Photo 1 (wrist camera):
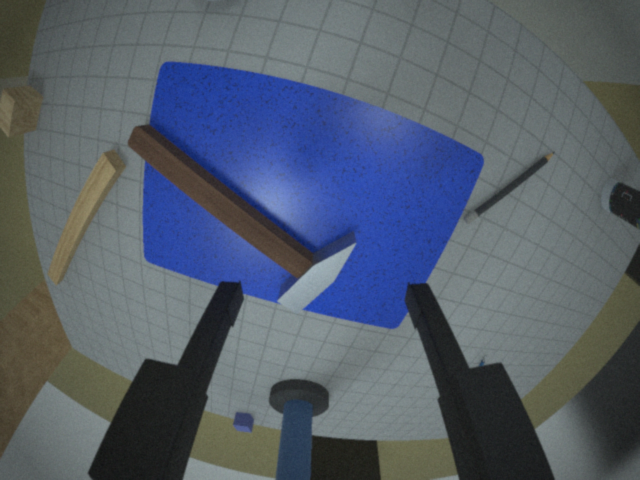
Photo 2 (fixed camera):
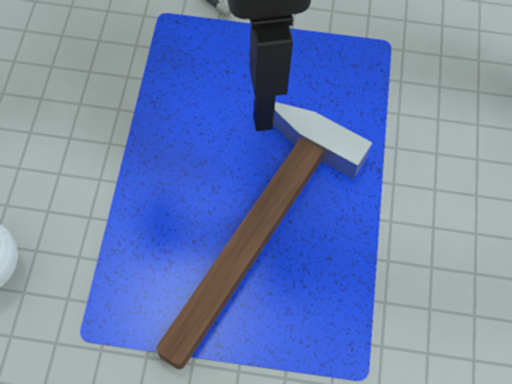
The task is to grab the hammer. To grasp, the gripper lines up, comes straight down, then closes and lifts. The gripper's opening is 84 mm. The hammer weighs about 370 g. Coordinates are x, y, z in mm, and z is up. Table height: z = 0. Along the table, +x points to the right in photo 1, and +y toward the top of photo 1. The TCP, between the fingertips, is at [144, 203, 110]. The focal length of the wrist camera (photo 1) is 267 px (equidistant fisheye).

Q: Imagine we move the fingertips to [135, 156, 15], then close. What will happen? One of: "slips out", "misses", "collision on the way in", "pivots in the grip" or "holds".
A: holds

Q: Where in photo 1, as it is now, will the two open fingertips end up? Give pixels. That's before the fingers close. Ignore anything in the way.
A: [268, 268] and [361, 269]

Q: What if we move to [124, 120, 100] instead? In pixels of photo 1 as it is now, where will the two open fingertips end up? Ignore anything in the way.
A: [239, 367] and [352, 372]

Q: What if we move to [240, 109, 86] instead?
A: [390, 364] and [479, 353]

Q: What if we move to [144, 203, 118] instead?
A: [238, 299] and [410, 301]

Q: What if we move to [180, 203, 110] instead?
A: [312, 292] and [466, 288]
